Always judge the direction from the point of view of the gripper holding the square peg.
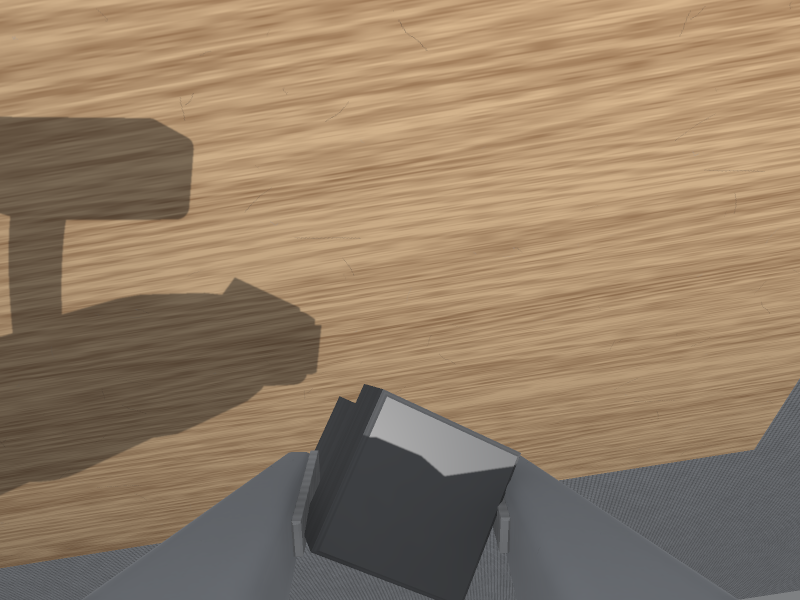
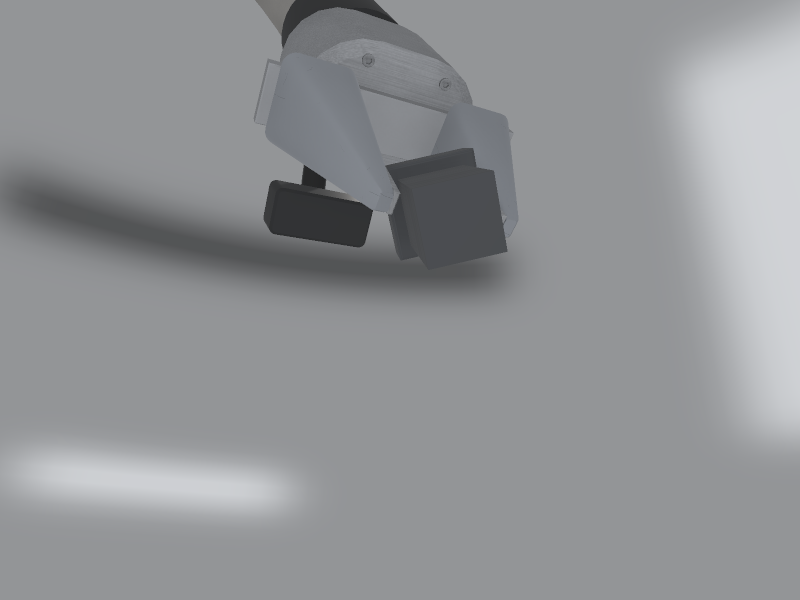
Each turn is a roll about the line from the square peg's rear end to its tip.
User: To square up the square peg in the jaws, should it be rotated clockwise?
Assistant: no

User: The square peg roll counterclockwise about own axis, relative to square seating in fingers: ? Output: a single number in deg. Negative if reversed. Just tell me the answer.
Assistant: -26
